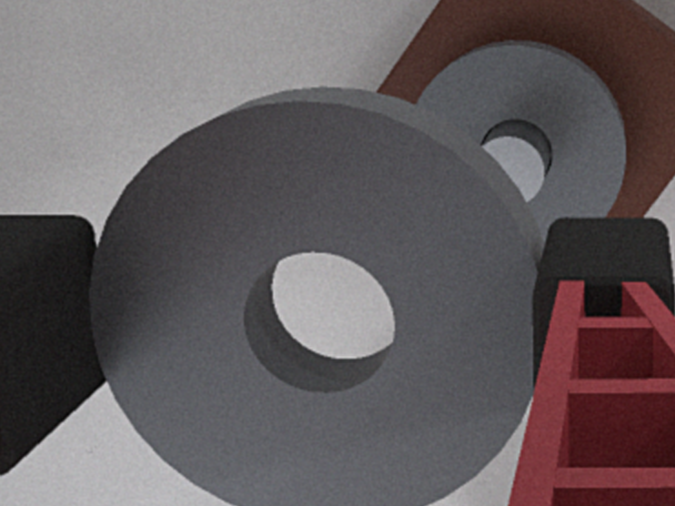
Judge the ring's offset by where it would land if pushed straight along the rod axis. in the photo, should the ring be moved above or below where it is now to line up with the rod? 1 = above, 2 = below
2
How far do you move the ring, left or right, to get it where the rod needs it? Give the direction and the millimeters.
6.0 mm right
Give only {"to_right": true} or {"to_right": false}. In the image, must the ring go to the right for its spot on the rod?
{"to_right": true}
